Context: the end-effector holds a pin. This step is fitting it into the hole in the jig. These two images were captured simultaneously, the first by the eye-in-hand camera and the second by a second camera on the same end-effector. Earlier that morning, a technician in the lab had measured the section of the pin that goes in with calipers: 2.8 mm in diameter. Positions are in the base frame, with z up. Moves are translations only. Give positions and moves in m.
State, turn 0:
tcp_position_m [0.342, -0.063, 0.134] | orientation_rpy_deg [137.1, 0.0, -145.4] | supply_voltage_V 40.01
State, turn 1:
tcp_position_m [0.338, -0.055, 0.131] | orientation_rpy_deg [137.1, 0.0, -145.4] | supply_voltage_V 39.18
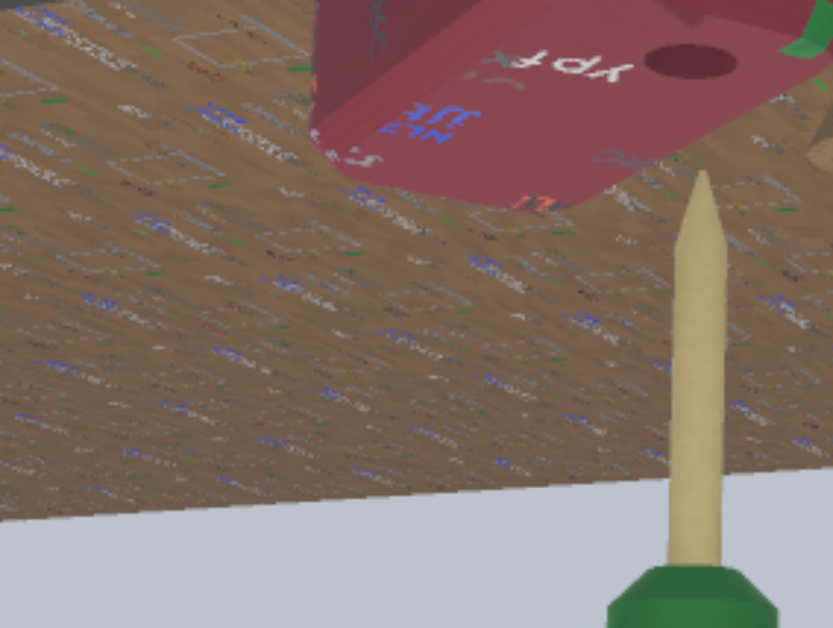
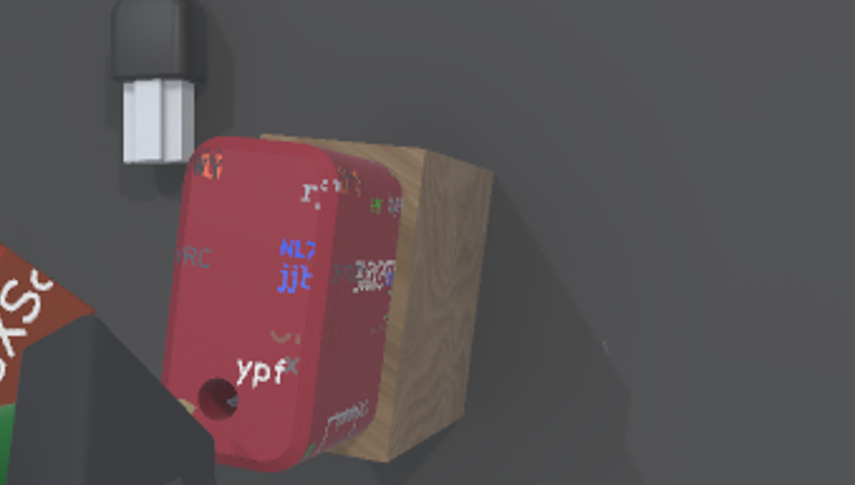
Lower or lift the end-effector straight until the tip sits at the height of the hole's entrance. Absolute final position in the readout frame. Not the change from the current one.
[0.338, -0.055, 0.125]
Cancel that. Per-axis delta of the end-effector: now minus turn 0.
[-0.004, 0.008, -0.003]
